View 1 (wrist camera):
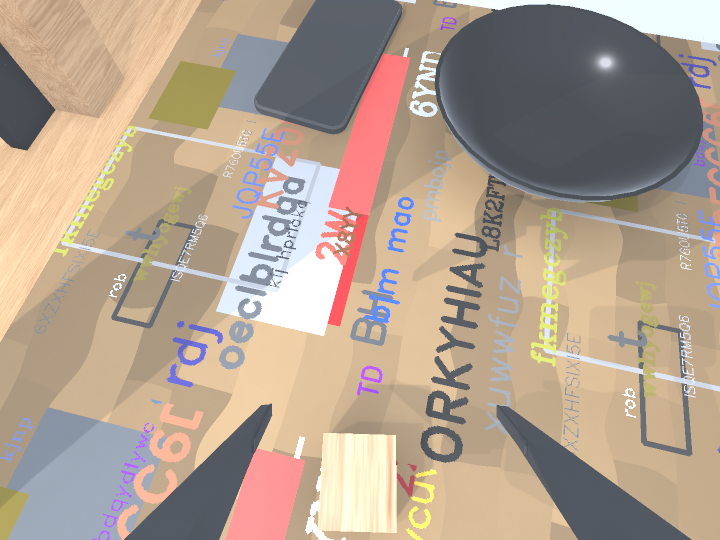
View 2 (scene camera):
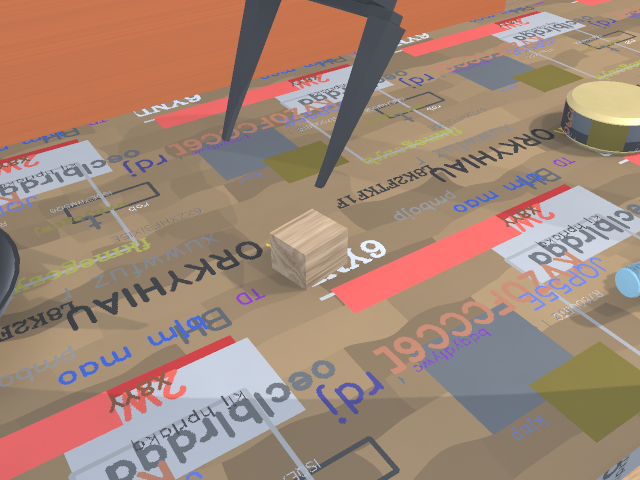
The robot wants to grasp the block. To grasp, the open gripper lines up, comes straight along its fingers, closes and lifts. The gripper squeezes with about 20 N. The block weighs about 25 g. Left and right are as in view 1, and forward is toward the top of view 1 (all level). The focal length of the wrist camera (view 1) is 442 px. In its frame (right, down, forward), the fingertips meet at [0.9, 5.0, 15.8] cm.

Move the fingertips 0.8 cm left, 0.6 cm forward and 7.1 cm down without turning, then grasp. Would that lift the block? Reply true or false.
false

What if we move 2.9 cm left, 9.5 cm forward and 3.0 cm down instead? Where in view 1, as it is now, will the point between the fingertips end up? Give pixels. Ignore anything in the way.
[319, 223]

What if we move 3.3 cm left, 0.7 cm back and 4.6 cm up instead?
[264, 413]

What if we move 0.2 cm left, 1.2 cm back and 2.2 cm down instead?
[377, 450]

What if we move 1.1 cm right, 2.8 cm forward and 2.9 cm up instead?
[421, 307]

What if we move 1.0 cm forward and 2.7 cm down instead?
[380, 394]

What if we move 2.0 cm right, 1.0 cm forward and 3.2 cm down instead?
[426, 394]

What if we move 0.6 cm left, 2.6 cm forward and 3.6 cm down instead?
[365, 361]

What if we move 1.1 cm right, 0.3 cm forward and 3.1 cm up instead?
[428, 385]
